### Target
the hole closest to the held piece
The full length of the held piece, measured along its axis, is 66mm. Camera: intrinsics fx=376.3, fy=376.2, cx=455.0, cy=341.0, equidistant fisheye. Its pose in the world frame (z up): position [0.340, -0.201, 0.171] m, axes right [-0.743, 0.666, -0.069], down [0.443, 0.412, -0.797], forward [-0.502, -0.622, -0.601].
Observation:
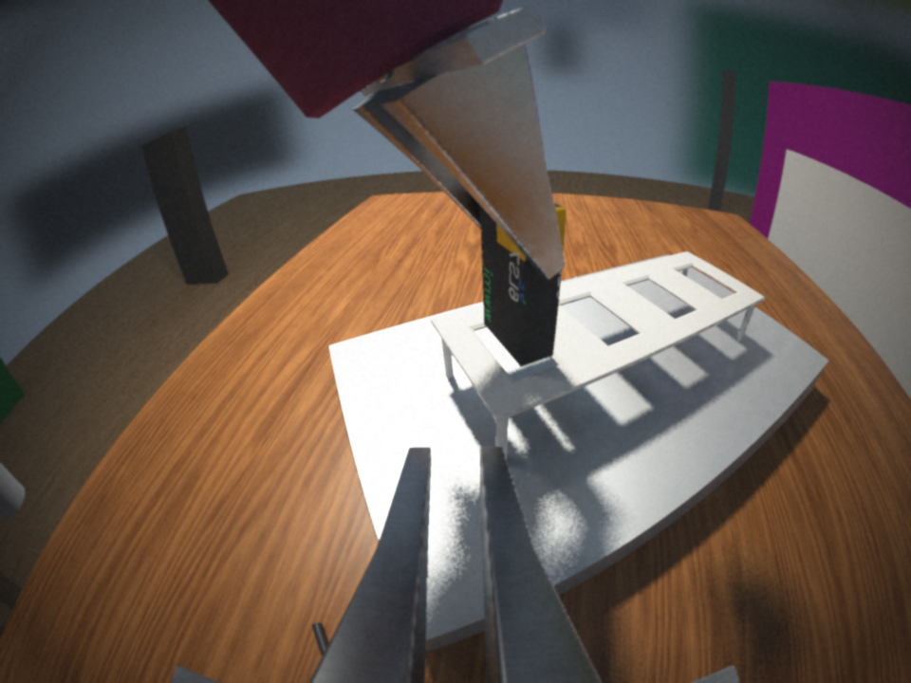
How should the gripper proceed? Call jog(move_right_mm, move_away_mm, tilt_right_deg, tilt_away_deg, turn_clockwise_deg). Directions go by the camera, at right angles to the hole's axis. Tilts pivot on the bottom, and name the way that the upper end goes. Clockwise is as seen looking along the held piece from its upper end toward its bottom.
jog(-1.2, -0.1, 0, 0, 0)

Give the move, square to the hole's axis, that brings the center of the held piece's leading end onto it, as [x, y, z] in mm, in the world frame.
[0.9, -0.8, 0.0]

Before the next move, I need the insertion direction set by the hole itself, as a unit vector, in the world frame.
[0.00, 0.00, -1.00]

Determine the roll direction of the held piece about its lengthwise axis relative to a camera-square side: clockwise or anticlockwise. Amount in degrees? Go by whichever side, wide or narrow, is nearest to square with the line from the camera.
Anticlockwise, 31°
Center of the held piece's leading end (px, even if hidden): (516, 340)
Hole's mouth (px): (514, 344)
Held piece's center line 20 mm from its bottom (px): (518, 302)
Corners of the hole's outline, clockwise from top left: (472, 327), (513, 315), (559, 362), (514, 379)
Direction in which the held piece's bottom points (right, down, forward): [0.07, 0.80, 0.60]
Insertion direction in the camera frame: [0.07, 0.80, 0.60]
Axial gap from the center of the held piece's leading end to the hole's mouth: 2.1 mm
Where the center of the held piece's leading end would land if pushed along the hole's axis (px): (516, 344)
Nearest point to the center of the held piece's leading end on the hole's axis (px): (514, 340)
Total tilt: 0°
